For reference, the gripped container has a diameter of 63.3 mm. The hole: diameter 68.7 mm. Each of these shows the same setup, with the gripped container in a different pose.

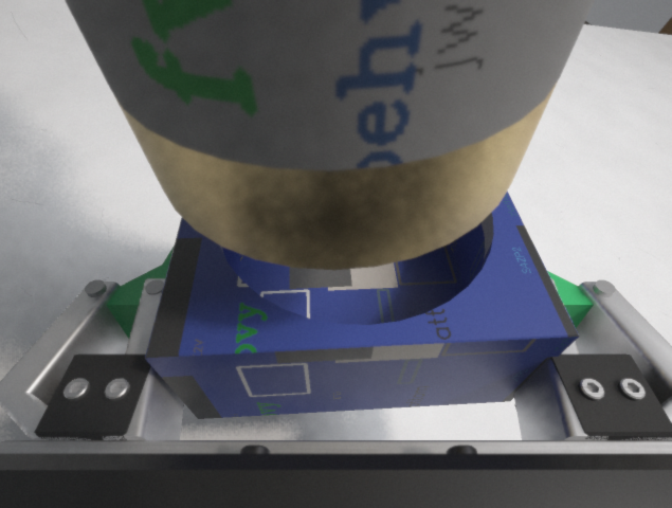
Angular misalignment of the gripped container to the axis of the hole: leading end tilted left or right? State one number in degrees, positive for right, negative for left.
1.9
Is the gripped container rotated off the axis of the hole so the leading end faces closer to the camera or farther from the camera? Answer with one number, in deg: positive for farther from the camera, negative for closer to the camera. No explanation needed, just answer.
2.0
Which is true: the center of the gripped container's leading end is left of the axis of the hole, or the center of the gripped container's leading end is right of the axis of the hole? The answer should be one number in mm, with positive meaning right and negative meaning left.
-5
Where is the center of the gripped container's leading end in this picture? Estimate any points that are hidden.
(335, 135)
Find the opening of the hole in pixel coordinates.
(353, 203)
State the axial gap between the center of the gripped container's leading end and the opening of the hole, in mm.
26

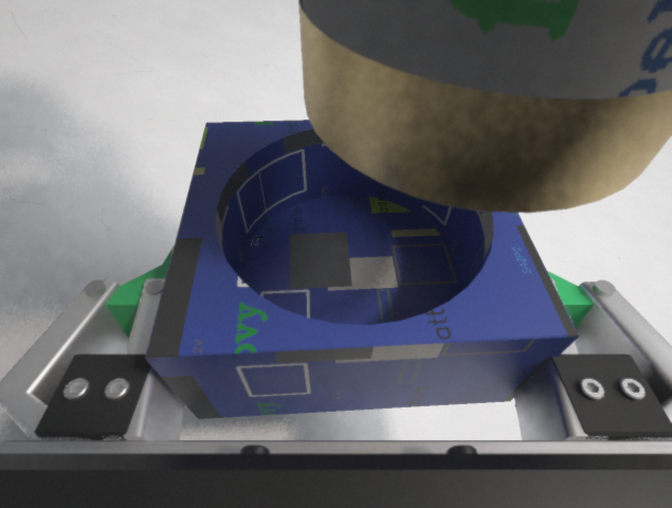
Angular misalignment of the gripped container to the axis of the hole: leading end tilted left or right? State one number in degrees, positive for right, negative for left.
0.0
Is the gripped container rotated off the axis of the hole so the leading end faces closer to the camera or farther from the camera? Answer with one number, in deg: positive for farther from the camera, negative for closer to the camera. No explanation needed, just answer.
0.0
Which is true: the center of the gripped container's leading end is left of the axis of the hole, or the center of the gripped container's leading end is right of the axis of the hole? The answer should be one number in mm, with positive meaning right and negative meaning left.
20
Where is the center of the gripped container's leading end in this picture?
(466, 104)
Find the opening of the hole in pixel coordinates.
(353, 203)
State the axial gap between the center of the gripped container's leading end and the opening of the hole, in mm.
28

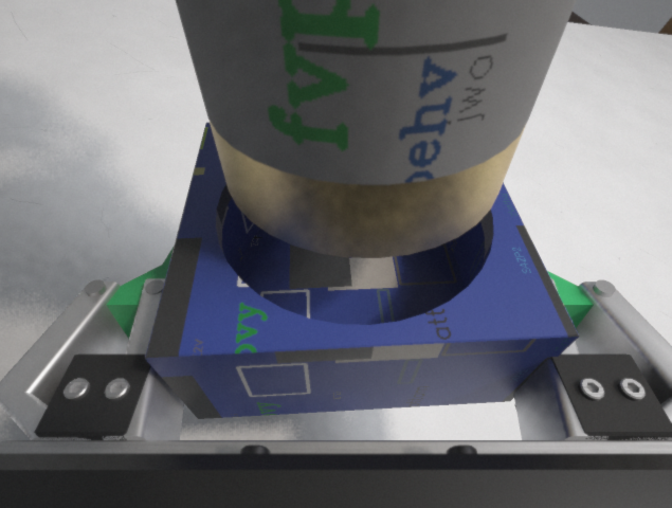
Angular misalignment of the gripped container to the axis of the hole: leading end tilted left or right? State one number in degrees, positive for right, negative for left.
1.2
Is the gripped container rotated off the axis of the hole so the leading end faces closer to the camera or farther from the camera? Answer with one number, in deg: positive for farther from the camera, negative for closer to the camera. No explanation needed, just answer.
-1.5
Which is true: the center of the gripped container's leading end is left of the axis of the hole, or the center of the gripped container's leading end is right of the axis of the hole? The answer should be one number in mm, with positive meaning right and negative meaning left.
1
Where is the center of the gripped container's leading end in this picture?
(360, 161)
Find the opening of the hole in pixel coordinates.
(353, 203)
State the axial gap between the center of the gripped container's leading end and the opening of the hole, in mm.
10

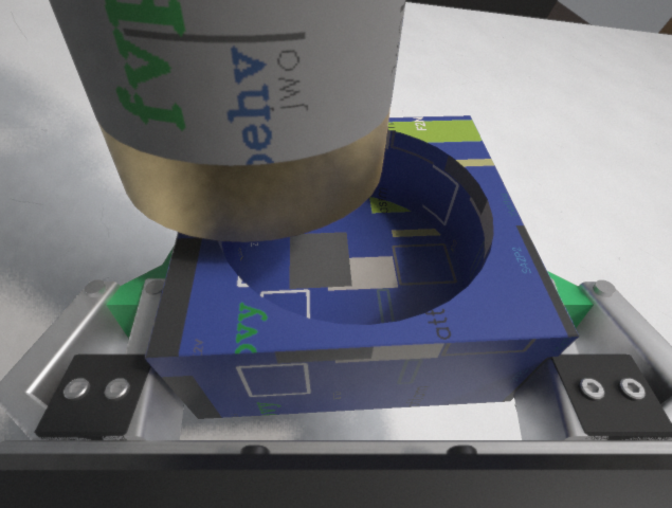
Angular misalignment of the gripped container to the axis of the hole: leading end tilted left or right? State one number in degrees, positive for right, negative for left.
-2.4
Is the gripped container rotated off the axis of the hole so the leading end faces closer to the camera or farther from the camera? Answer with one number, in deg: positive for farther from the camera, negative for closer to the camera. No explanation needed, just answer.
-6.8
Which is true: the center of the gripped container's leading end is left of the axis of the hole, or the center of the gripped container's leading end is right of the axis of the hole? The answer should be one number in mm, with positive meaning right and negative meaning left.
-24
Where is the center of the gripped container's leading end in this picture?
(258, 164)
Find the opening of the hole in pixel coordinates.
(353, 203)
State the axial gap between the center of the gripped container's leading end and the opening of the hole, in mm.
5

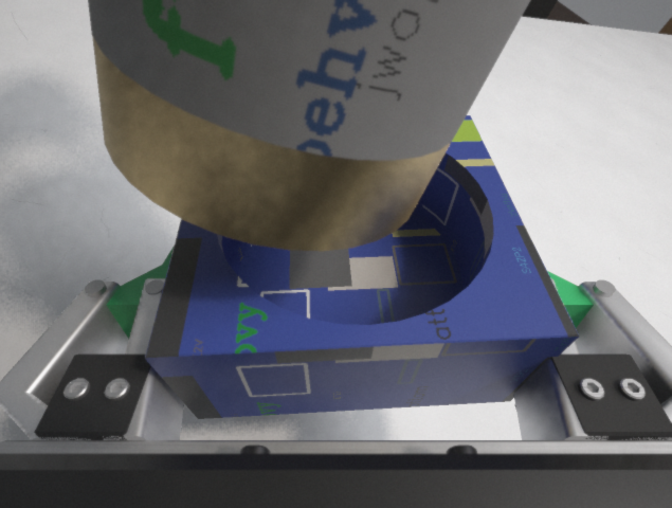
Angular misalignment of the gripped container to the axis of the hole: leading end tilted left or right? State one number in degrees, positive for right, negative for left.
-16.7
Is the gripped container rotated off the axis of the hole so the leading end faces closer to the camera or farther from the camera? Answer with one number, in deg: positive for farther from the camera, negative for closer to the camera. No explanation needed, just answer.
-6.4
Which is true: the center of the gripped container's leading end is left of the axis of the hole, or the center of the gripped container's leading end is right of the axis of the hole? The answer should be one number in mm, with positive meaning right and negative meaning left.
-18
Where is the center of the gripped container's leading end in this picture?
(275, 150)
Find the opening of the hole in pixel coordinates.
(353, 203)
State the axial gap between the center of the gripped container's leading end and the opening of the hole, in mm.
18

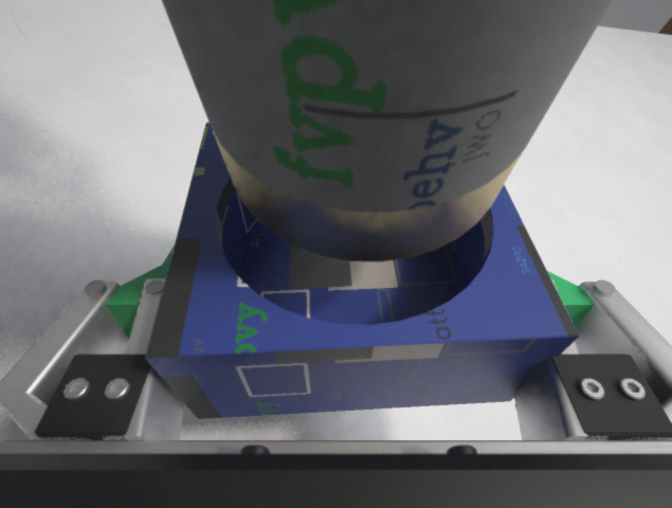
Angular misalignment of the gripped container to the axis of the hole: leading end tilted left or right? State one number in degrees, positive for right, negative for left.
0.3
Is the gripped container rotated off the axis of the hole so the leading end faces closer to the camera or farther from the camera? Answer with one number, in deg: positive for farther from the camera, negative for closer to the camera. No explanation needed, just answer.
11.1
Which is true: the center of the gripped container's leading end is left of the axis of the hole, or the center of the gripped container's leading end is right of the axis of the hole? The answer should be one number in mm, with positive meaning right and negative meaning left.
2
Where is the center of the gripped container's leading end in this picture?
(364, 145)
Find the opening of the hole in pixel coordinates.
(353, 203)
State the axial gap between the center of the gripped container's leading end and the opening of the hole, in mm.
13

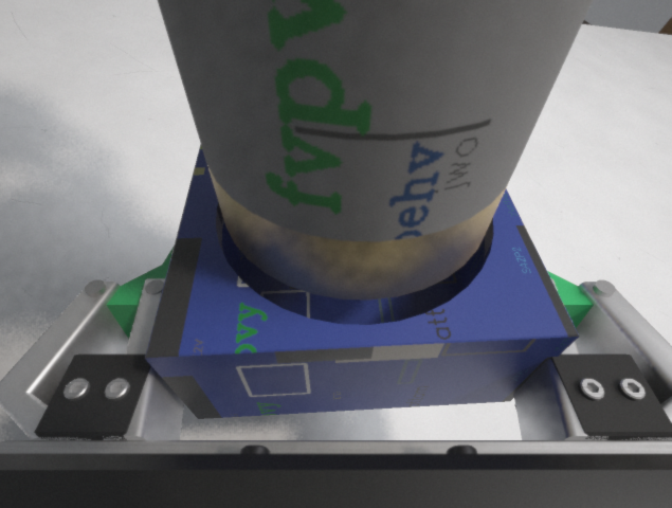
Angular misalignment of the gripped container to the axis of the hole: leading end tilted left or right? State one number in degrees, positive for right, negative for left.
0.0
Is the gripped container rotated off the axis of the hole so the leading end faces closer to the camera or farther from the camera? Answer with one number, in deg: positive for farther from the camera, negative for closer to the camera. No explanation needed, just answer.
0.0
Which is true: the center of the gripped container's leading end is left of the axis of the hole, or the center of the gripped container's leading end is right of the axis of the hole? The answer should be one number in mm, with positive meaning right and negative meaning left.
0
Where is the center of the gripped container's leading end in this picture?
(354, 194)
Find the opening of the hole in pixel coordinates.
(353, 203)
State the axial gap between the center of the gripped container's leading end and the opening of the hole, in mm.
3

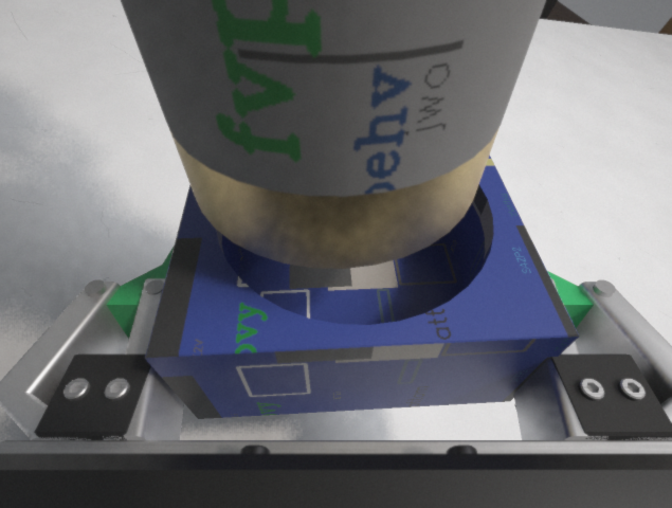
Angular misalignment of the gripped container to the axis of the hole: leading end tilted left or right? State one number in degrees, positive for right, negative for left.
0.8
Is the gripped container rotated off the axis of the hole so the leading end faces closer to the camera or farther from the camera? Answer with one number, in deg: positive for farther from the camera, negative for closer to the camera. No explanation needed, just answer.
-0.2
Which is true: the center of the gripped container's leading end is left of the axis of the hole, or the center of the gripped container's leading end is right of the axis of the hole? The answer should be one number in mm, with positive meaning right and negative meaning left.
-5
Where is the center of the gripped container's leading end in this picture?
(334, 164)
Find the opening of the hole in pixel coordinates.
(353, 203)
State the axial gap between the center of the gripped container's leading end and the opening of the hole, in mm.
11
